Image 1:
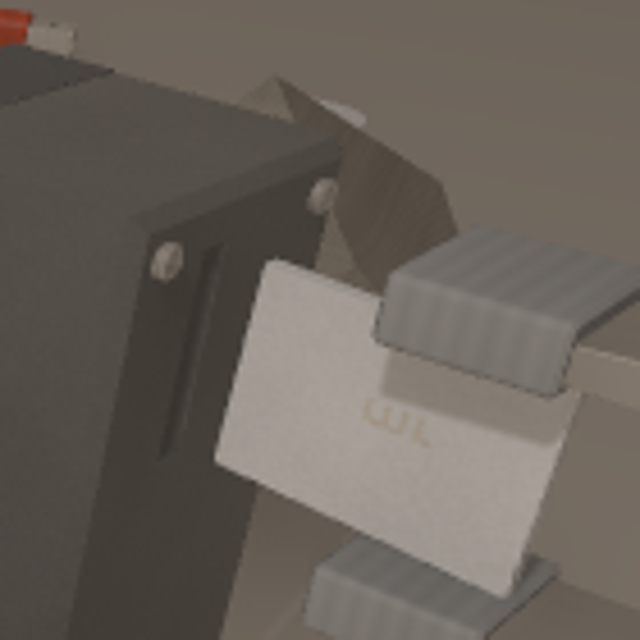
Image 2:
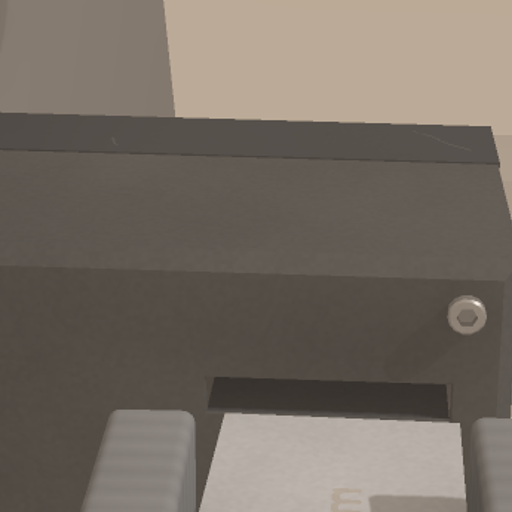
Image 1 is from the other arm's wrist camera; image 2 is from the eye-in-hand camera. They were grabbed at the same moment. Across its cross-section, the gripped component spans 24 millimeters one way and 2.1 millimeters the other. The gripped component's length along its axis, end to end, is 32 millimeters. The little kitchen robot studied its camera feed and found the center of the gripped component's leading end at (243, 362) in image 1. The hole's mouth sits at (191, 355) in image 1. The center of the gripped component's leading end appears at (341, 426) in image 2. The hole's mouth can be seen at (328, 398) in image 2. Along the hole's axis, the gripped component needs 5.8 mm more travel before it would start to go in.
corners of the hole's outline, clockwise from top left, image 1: (205, 251), (225, 243), (178, 452), (158, 463)
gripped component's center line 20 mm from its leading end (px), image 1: (424, 439)
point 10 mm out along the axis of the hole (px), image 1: (276, 389)
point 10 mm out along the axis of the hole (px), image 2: (324, 448)
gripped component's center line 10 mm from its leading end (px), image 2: (337, 476)
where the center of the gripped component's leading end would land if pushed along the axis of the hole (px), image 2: (343, 398)
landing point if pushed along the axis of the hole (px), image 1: (193, 343)
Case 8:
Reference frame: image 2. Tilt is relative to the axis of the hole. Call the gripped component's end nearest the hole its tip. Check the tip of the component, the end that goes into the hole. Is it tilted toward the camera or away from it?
Away from it
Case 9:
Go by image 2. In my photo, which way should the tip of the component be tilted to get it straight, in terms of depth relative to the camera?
Toward the camera
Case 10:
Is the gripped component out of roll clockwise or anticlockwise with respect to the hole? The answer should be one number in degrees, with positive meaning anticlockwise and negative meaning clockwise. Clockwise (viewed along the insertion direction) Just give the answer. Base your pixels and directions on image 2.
0
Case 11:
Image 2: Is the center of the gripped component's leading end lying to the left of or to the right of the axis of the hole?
right
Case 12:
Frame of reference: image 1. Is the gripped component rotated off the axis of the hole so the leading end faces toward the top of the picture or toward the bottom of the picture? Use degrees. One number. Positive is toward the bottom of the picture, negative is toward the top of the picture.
-2
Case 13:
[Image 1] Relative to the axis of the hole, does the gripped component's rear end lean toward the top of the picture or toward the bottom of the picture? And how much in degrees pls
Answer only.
2 degrees down
